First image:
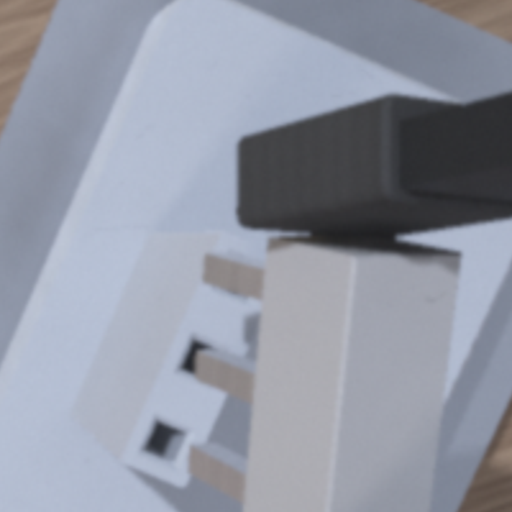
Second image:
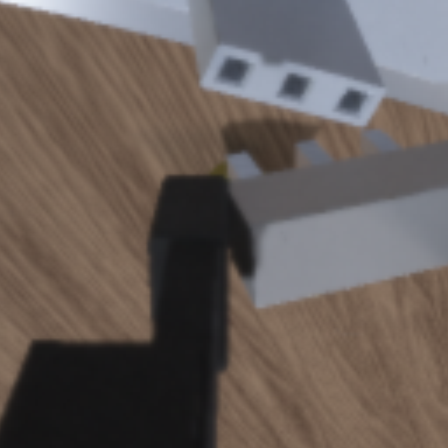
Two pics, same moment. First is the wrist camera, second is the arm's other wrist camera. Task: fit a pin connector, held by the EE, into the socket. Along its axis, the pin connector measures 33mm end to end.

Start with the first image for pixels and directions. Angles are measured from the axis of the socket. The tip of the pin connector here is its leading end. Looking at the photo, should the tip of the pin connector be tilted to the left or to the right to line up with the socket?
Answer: To the right.
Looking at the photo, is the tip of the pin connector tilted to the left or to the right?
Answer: To the left.
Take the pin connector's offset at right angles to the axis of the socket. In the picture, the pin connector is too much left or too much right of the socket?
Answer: Too much left
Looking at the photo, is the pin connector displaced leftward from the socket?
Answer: Yes
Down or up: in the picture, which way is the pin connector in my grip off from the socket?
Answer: up
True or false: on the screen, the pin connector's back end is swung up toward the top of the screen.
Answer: False
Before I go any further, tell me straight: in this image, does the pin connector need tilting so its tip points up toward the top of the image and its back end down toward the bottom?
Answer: No
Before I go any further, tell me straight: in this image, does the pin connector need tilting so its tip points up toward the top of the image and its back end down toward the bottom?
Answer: No
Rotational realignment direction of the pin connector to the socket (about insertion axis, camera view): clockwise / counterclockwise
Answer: clockwise
